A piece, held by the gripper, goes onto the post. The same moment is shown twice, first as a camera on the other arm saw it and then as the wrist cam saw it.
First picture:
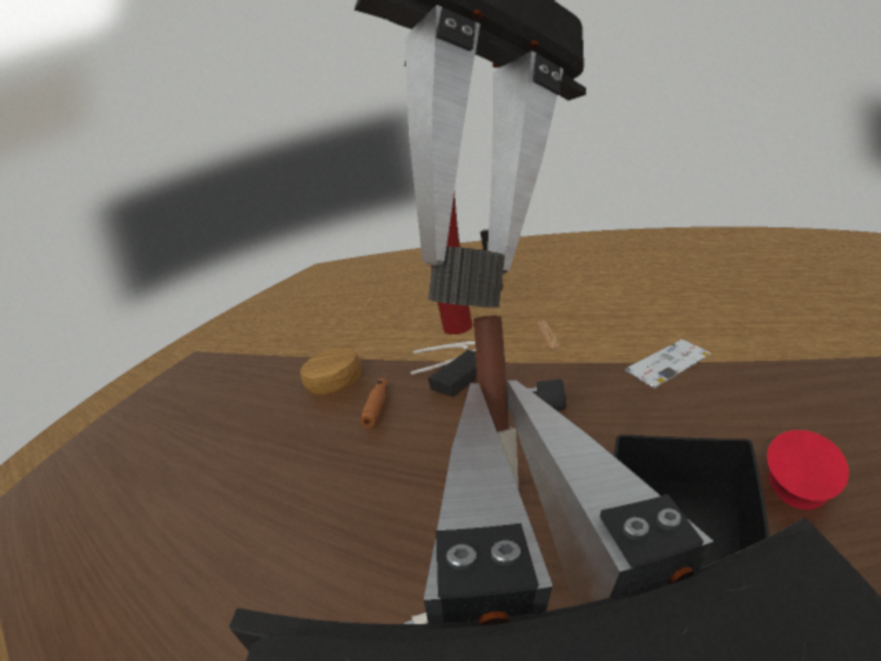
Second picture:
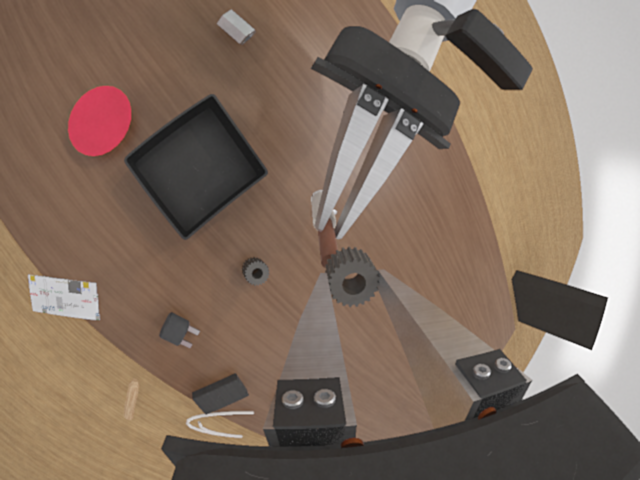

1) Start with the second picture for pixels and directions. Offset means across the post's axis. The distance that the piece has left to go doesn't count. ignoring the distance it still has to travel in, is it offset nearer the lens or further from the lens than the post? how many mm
further from the lens, 3.4 mm
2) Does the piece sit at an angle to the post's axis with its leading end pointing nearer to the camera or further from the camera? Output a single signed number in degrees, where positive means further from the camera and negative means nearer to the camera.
17
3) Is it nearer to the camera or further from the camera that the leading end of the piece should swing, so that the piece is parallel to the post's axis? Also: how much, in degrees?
Nearer, 17°
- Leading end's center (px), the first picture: (463, 303)
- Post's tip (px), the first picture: (487, 318)
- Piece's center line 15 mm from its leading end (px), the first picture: (467, 268)
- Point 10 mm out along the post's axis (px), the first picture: (485, 295)
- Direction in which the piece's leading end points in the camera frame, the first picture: [-0.10, 0.99, 0.13]
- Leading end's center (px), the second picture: (348, 268)
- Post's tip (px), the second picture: (330, 261)
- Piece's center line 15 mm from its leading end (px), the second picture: (352, 278)
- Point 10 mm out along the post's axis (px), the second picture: (332, 271)
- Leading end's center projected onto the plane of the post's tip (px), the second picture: (347, 262)
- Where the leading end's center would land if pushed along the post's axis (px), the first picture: (464, 317)
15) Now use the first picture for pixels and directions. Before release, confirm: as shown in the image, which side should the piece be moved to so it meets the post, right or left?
Right
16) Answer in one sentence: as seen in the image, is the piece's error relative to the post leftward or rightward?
Its error is leftward.
